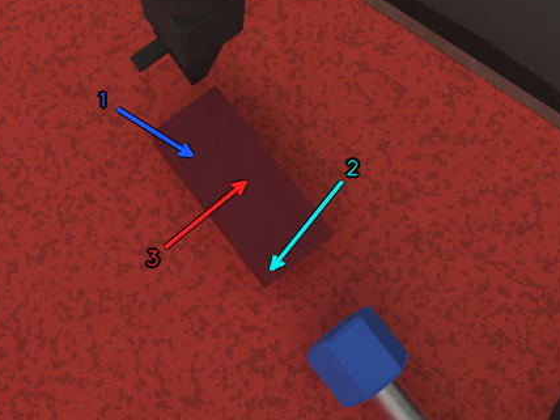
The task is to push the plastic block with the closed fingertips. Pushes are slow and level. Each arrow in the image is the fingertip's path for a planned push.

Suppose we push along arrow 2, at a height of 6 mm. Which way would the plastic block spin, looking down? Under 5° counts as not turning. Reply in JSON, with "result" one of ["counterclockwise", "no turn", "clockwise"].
{"result": "clockwise"}
